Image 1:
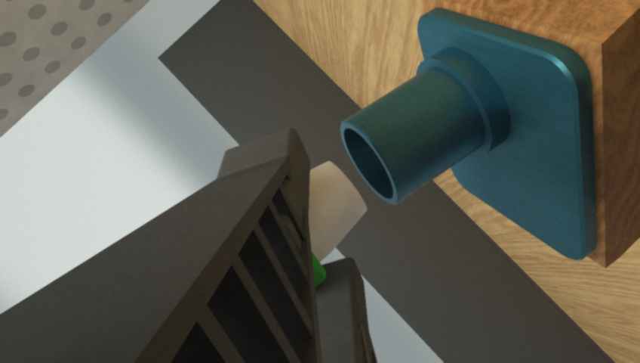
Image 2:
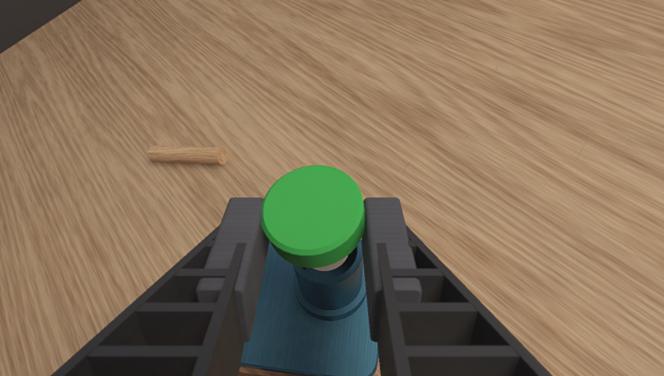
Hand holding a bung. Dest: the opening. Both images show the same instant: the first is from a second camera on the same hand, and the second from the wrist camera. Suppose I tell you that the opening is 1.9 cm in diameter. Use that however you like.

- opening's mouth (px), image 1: (367, 163)
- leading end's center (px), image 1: (346, 186)
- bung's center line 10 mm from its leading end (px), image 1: (311, 214)
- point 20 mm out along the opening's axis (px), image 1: (294, 211)
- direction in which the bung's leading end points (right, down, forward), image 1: [0.78, -0.61, 0.14]
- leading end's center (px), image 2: (325, 248)
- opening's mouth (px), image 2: (326, 249)
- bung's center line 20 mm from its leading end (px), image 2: (313, 214)
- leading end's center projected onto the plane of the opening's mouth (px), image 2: (327, 259)
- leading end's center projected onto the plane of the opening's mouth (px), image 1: (374, 167)
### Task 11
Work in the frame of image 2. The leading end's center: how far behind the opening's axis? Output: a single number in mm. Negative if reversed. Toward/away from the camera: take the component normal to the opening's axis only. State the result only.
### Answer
-3.5
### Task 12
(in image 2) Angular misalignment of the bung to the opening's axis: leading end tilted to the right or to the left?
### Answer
right
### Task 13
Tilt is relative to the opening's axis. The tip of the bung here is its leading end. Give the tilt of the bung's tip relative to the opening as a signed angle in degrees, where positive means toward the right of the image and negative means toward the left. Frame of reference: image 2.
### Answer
+6°
